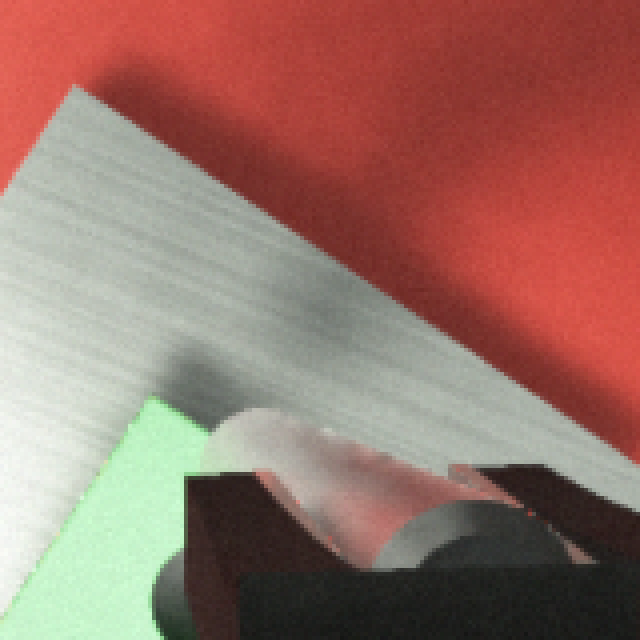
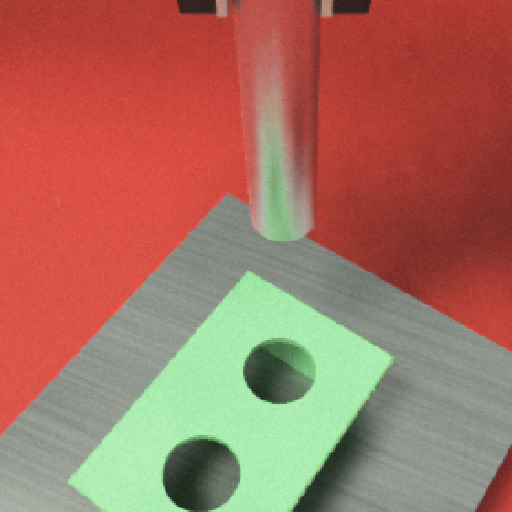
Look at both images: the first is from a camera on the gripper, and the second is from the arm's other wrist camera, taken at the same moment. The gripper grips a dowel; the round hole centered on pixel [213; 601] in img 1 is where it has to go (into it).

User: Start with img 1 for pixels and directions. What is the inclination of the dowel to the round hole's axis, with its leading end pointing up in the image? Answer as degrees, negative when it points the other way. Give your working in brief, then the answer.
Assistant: Leading end at (258, 469)
50 mm back along its center line: (346, 526)
If it were straight, that would be at (362, 511)
The difference has a component of 15.0 px down in the image
At about 12.11 px/mm, that's 15.0 / 12.11 = 1.2 mm
Its tail end leans asin(1.2 / 50) = 1° that way, so its leading end points up in the image
=> 1
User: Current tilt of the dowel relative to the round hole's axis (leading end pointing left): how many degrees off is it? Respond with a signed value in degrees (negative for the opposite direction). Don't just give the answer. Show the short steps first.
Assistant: Leading end at (258, 469)
50 mm back along its center line: (346, 526)
If it were straight, that would be at (362, 511)
The difference has a component of 15.9 px left
At about 12.16 px/mm, that's 15.9 / 12.16 = 1.3 mm
Its tail end leans asin(1.3 / 50) = 1° that way, so its leading end points right
=> -1
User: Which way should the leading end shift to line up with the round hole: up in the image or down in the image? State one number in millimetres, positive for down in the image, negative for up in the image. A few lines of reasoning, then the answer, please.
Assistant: Leading end at (258, 469), round hole at (213, 601)
Gap along the axis ≈ 29.2 mm
Pushed straight in, it lands at (217, 452)
Its miss has a component of 148.4 px up in the image
Scale that way ≈ 8.07 px/mm
Offset = 148.4 / 8.07 = 18.4 mm
=> 18.4
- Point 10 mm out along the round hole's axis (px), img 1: (225, 612)
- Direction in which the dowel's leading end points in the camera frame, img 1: [0.03, -0.14, 0.99]
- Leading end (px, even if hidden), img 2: (283, 219)
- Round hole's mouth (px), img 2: (279, 370)
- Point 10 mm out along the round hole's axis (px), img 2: (279, 347)
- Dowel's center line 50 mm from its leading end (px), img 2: (278, 33)
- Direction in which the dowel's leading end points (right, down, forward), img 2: [0.03, 0.61, 0.79]
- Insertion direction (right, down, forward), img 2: [0.00, 0.63, 0.78]
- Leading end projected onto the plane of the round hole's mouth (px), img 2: (282, 296)
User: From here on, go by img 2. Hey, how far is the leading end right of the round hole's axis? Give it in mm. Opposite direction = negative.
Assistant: 0.5
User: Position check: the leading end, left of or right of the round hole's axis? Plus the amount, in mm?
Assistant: Right, 0.5 mm
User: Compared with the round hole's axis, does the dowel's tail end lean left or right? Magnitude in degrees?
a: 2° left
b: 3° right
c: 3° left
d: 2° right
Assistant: a
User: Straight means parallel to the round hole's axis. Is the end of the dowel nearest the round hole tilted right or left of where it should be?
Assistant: right
